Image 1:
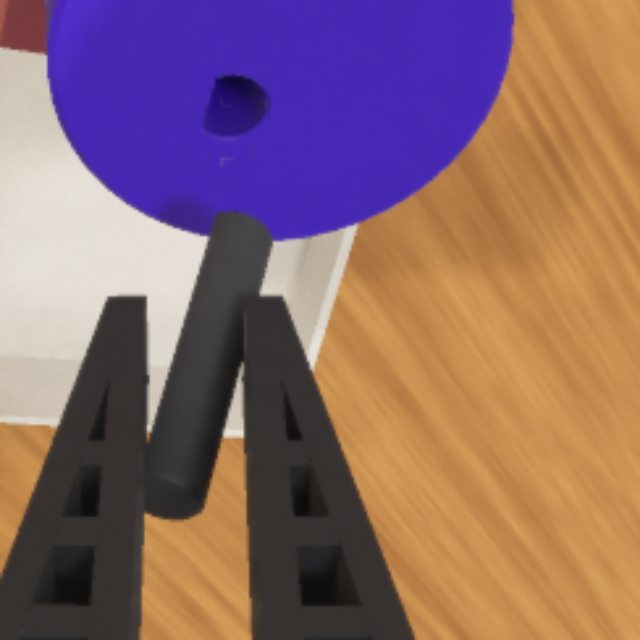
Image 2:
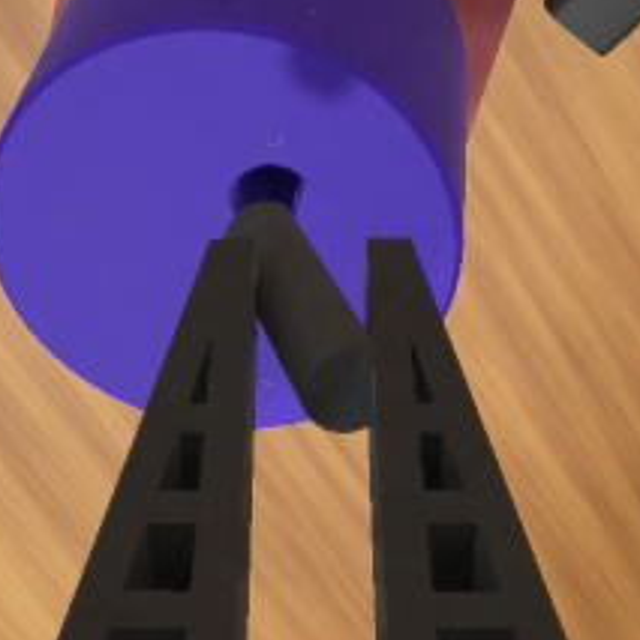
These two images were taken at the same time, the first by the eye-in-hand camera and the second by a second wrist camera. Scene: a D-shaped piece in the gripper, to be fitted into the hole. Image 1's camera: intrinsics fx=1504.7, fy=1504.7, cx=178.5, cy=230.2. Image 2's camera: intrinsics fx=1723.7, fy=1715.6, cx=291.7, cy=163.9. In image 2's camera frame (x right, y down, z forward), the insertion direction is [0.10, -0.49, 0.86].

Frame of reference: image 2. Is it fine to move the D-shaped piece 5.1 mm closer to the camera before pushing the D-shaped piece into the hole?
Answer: No. That move goes the wrong way. Swing the D-shaped piece's back end 16° left and 14° farther from the camera, pivoting on its tip. Twist it 14° clockwise, as seen from its back end. Move the D-shaped piece 5.1 mm farther from the camera. Then push it straight in.
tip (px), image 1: [237, 233]
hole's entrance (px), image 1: [230, 108]
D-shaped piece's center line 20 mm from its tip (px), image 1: [191, 394]
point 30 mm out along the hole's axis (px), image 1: [267, 292]
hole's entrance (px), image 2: [272, 200]
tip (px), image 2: [263, 238]
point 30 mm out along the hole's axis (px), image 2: [233, 382]
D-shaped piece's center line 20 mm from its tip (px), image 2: [314, 328]
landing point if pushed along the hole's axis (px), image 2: [281, 157]
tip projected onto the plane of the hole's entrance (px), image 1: [221, 147]
